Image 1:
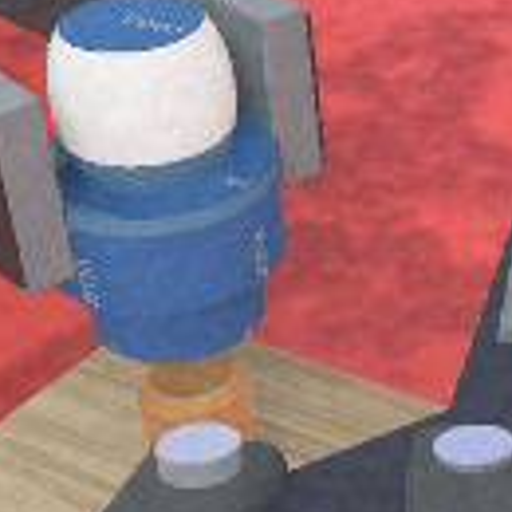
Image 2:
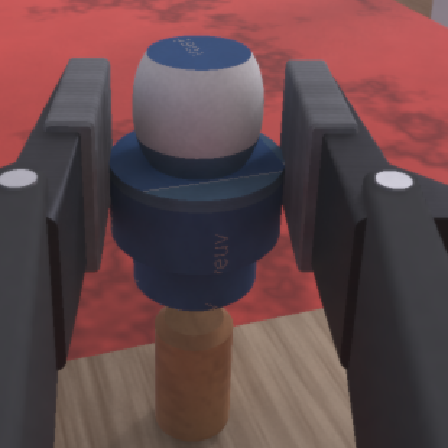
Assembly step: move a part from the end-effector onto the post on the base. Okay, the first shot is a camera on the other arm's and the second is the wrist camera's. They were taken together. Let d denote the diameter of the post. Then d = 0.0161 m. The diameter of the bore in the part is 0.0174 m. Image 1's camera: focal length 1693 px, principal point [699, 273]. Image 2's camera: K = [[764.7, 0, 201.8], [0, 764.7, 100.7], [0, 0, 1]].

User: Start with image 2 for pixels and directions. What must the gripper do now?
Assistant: It's lined up and straight, so push it straight on.
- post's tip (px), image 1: [191, 372]
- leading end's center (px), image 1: [181, 314]
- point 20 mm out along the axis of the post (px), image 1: [171, 259]
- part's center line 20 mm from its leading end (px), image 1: [161, 196]
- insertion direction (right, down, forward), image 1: [-0.03, 0.83, 0.55]
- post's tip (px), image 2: [193, 315]
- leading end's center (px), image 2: [194, 272]
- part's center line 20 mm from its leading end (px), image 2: [196, 184]
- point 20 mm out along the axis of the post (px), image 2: [195, 231]
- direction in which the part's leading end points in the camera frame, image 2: [-0.02, 0.92, 0.39]
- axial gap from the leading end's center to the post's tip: 10.4 mm
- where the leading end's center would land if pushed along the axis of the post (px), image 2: [193, 315]
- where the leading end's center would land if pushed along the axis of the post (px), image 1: [191, 372]
